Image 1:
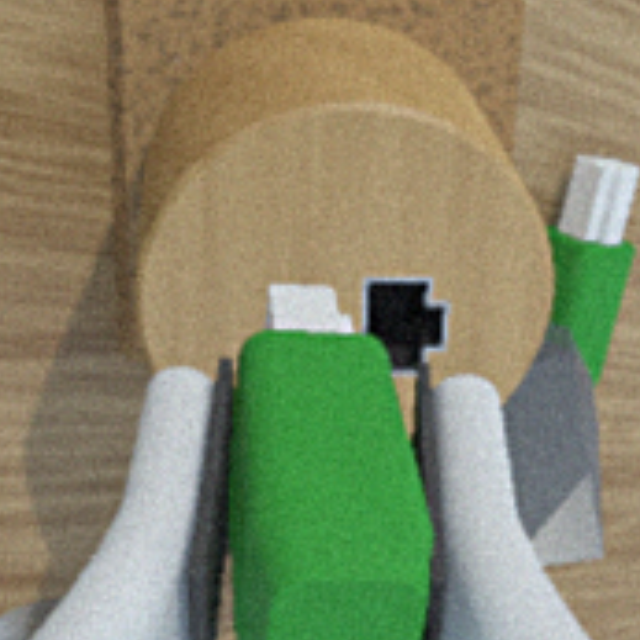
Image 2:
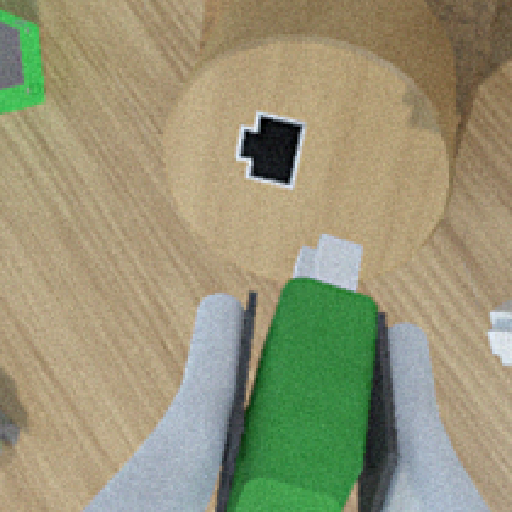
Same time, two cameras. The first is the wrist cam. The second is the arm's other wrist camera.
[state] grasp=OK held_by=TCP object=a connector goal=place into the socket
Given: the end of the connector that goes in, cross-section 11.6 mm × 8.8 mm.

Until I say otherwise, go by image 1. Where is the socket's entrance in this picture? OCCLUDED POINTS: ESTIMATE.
[395, 327]

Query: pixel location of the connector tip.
[295, 333]

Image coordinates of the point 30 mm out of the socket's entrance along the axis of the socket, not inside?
[436, 466]

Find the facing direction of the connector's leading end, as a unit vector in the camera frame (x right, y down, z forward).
[-0.12, -0.42, 0.90]

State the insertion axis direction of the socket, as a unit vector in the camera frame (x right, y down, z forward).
[-0.12, -0.41, 0.91]

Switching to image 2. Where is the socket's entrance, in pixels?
[275, 150]

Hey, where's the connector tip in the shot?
[331, 266]

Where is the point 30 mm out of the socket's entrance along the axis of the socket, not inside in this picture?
[239, 258]

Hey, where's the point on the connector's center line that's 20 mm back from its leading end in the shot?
[315, 351]

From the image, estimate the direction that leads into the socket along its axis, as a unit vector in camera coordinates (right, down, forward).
[0.11, -0.57, 0.82]

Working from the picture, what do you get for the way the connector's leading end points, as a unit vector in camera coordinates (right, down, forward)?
[0.11, -0.55, 0.83]

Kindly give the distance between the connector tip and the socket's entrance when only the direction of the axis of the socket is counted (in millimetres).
17

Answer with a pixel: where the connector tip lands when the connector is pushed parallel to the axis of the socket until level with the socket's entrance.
[343, 208]

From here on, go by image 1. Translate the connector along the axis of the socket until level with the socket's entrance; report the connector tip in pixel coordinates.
[285, 266]

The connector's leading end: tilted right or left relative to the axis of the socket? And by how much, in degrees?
0°

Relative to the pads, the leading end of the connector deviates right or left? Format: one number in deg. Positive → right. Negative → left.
-6

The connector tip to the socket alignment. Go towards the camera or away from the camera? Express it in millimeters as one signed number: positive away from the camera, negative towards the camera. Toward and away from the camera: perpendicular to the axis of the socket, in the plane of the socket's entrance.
11

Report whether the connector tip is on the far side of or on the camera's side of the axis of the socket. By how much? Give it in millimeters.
11 mm to the camera's side

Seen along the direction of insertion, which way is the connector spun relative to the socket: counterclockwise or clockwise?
It's spun clockwise.

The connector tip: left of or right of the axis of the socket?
left

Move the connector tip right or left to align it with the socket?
right
